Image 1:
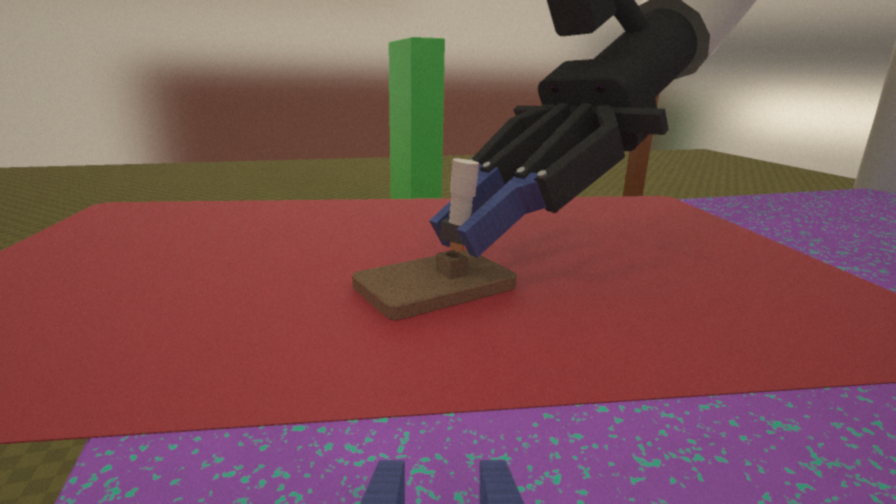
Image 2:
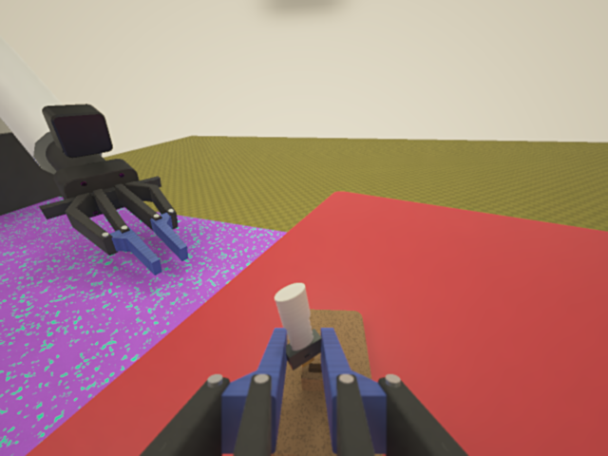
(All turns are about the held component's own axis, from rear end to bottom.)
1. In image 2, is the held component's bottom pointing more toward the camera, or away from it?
Away
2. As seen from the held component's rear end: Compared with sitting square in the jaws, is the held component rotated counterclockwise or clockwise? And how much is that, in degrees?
Counterclockwise, 30 degrees
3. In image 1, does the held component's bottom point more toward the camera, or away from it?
Away
